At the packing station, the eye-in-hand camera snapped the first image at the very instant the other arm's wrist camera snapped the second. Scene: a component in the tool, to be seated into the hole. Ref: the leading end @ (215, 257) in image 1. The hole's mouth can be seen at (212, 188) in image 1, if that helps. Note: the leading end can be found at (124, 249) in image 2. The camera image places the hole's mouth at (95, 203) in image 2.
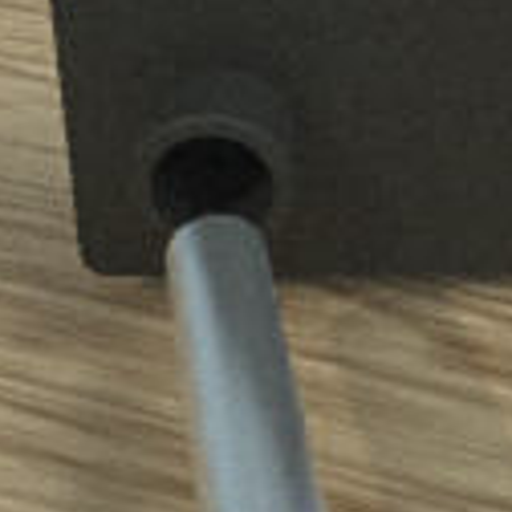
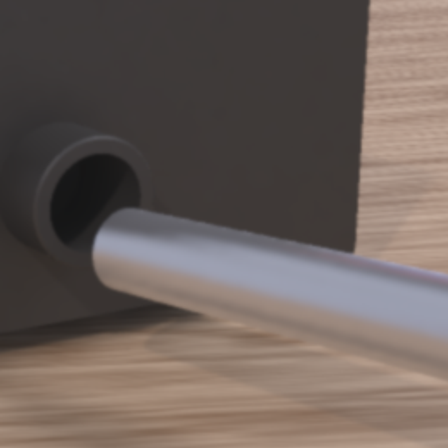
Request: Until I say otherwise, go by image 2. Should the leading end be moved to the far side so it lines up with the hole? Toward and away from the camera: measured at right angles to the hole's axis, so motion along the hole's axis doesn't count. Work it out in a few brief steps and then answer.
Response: Image 2: leading end at (124, 249), hole at (95, 203)
Image 1: leading end at (215, 257), hole at (212, 188)
Let g be the gap along the axis, d the offset away from image 2's camera, and s the offset downward in image 2
s ≈ 4.9 mm
In image 2 it looks 7.4 mm out along the axis: 0.56 g + 0.83 d - 0.01 s = 7.4
In image 1 it looks 2.1 mm across the axis (right is positive): 0.95 d - 0.31 s = 2.1
Solving: g = 7.7 mm, d = 3.8 mm
Final answer: No
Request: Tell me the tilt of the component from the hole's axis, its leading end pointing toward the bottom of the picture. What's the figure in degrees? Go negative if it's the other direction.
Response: 8
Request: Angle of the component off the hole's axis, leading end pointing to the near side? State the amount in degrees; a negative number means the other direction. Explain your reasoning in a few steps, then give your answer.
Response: If it were straight, the component would be seen about 36° from end-on
It's seen about 45° from end-on
Its tail end leans 45 - 36 = 9° to the far side, so its leading end points to the near side
Final answer: 9
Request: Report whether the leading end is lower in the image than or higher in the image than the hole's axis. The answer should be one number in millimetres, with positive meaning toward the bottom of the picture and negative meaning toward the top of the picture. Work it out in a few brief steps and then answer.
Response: Leading end at (124, 249), hole at (95, 203)
Gap along the axis ≈ 7.7 mm
Pushed straight in, it lands at (100, 237)
Its miss has a component of 29.2 px toward the bottom of the picture
Scale that way ≈ 5.93 px/mm
Offset = 29.2 / 5.93 = 4.9 mm
Final answer: 4.9
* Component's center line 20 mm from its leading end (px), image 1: (232, 346)
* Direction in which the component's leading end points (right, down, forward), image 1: [-0.21, -0.40, 0.89]
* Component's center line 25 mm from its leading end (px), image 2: (240, 277)
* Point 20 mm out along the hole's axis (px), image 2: (162, 232)
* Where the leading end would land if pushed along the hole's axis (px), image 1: (221, 224)
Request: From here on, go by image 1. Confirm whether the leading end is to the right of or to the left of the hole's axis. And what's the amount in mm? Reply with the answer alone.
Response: 2.1 mm right
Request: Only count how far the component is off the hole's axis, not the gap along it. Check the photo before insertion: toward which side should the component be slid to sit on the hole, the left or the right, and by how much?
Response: The left, 2.1 mm
